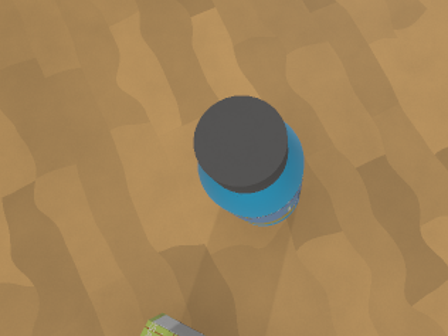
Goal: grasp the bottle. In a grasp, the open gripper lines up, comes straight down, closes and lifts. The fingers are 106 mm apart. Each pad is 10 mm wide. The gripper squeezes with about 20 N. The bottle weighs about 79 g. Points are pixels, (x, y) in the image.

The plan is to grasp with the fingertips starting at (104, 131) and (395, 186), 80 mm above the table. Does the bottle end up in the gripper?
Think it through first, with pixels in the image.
Way in: clear.
The fingers overlap it by 25 mm from their tips.
Width at the pads: 33 mm
Once gripped, the pads press on it about 25° from head-on.
Weight: about 79 g
Center of mass: (256, 174), 0 mm horizontally from the middle of where it's gripped
The pads can hold that.
Answer: Yes.
